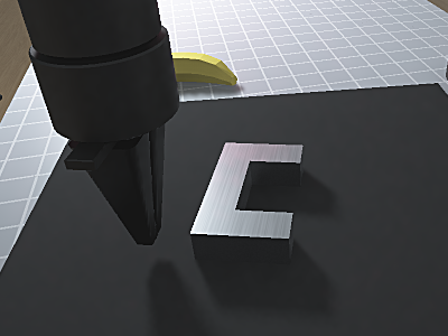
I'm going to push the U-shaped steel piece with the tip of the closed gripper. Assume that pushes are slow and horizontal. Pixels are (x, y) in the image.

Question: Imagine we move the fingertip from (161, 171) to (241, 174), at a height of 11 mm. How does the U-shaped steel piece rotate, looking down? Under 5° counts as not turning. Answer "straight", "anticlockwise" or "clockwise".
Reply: clockwise
